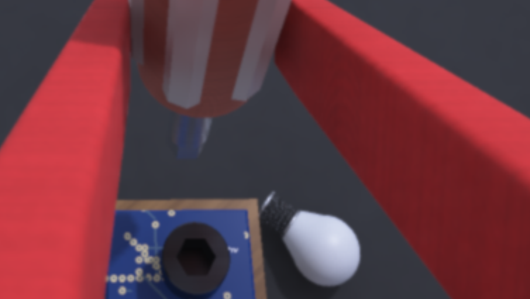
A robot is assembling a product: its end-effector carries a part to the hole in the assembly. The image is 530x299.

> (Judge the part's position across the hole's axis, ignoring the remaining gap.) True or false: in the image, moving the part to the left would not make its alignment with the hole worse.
False
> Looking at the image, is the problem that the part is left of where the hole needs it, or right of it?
It's left of it.
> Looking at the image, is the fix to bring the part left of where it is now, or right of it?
The fix is to bring it right.
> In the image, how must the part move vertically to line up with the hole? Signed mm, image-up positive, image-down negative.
-22.1 mm
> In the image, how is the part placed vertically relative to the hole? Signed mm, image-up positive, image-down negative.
+22.1 mm
